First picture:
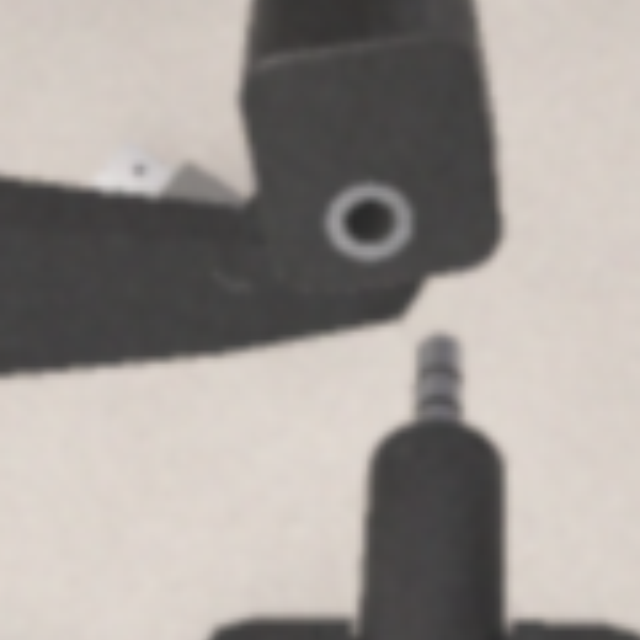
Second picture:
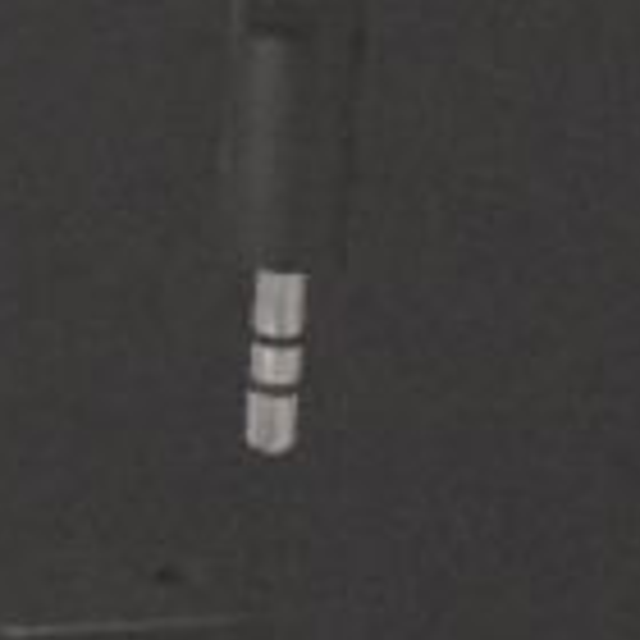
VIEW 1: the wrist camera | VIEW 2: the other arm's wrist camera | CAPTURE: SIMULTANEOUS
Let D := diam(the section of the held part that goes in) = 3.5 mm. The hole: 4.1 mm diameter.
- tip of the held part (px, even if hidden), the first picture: (440, 349)
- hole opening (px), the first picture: (369, 221)
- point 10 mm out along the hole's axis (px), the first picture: (368, 291)
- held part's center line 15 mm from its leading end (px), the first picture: (436, 483)
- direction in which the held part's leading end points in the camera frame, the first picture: [-0.03, -0.45, 0.89]
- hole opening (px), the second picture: (181, 576)
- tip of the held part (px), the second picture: (269, 445)
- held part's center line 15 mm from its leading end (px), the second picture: (283, 241)
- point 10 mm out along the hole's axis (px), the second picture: (178, 437)
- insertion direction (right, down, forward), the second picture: [0.01, 0.99, 0.13]
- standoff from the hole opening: 7.7 mm
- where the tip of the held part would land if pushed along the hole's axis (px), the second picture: (270, 549)
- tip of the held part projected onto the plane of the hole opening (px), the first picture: (439, 293)

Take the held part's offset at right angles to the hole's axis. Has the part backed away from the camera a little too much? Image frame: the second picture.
Yes

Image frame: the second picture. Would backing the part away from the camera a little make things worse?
Yes

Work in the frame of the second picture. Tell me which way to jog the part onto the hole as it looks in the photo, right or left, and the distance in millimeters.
Left, 6.4 millimeters

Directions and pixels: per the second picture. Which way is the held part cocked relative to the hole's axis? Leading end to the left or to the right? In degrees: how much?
4.5 degrees left

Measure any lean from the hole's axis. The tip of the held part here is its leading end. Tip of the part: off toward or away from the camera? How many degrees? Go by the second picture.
Away, 1.9°

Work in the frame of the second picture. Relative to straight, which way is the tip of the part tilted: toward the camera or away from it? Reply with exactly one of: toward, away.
away
